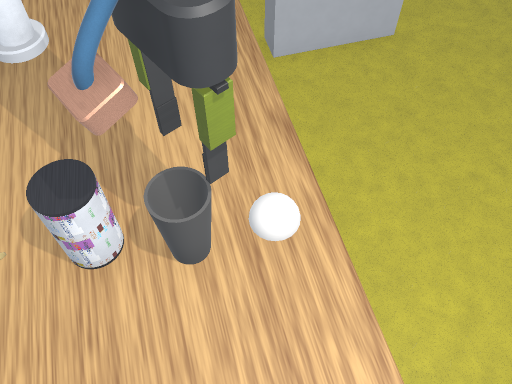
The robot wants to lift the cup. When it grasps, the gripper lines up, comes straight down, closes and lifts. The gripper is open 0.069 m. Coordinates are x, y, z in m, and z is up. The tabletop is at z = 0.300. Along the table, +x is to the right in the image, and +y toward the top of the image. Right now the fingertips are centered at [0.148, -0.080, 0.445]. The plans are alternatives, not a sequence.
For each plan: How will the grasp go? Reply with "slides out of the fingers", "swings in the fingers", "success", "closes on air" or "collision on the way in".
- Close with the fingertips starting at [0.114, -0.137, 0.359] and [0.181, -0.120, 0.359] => collision on the way in
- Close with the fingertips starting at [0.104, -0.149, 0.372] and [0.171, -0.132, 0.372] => slides out of the fingers
